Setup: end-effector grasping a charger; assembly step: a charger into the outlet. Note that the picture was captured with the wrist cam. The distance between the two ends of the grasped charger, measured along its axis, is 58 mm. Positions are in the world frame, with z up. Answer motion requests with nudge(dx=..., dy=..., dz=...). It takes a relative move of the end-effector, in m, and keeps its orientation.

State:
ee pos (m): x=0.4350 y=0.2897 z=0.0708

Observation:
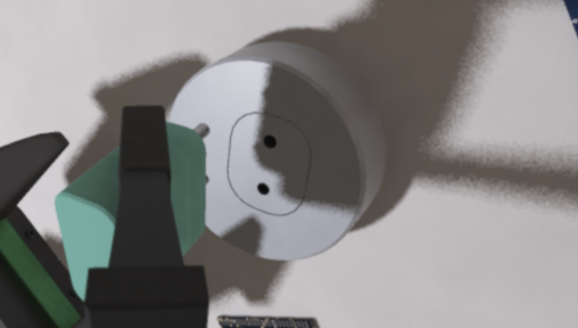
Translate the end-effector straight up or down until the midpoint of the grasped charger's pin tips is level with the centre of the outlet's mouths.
nudge(dx=0.0000, dy=0.0000, dz=-0.0207)
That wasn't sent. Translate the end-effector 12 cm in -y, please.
nudge(dx=0.0000, dy=-0.1200, dz=0.0000)
